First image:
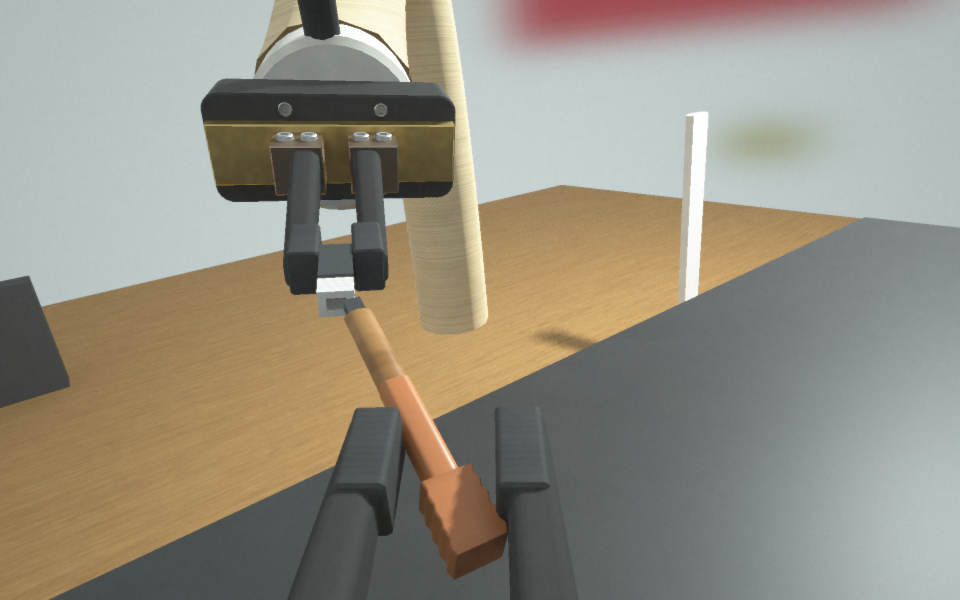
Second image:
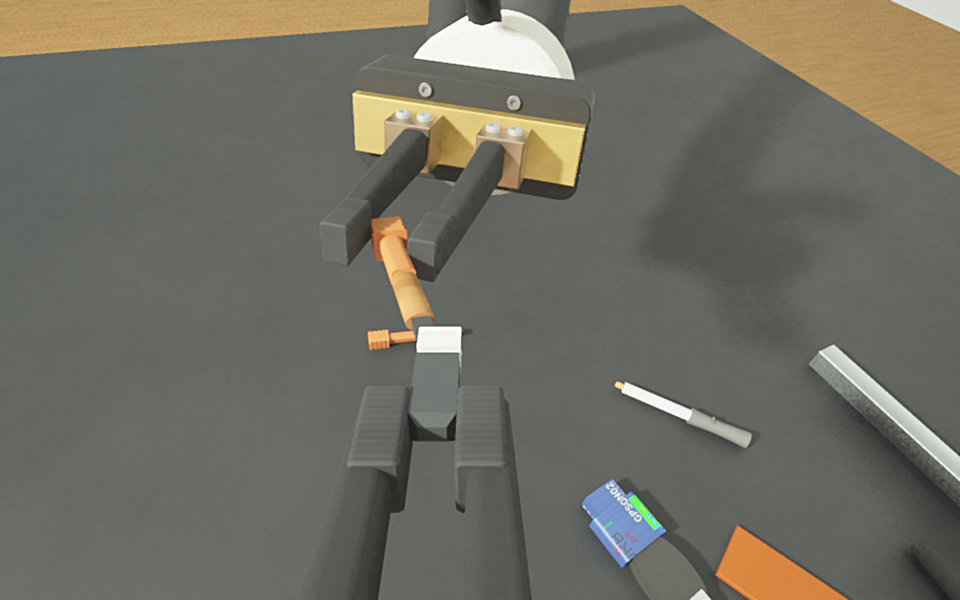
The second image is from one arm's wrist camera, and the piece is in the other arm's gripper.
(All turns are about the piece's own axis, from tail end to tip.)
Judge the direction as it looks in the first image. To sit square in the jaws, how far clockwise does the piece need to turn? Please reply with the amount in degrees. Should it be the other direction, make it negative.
-8

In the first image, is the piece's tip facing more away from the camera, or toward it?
Away
